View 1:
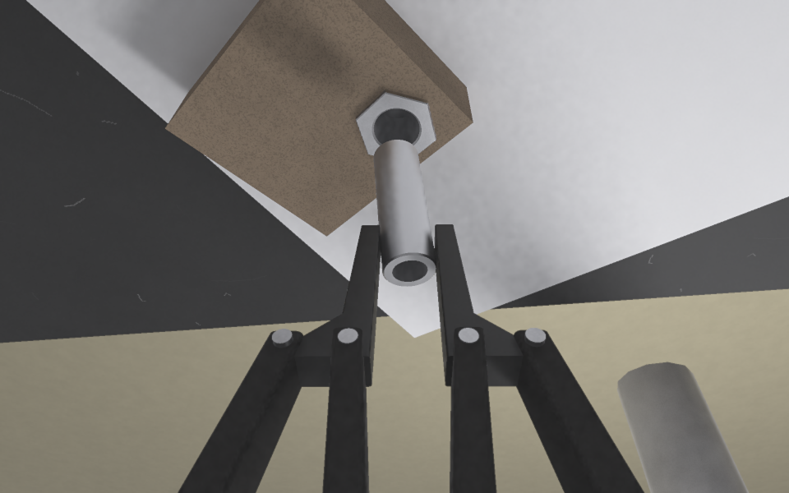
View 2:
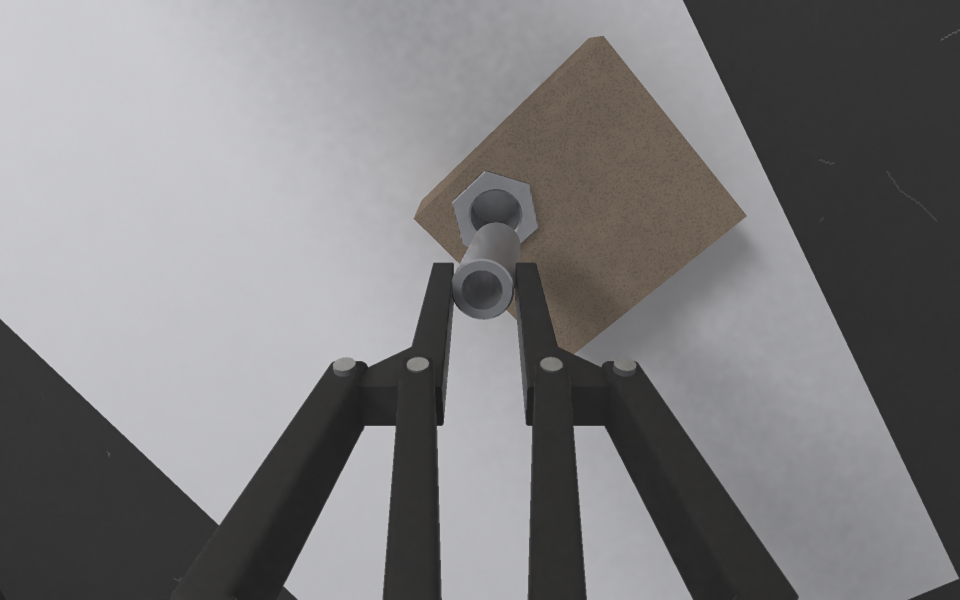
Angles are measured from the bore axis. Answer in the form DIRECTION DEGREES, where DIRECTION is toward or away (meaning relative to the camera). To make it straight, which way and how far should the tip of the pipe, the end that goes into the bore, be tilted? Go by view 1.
away 5
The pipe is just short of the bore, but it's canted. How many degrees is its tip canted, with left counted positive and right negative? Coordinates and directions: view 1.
+5°
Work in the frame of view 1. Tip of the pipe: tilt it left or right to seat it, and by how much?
Right by 5°
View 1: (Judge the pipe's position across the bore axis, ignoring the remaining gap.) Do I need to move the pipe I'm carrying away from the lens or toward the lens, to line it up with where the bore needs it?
I need to move it away from the lens.
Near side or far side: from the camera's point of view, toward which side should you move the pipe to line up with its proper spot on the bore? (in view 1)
Far side
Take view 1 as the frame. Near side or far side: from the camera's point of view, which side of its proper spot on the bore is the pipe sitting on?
Near side
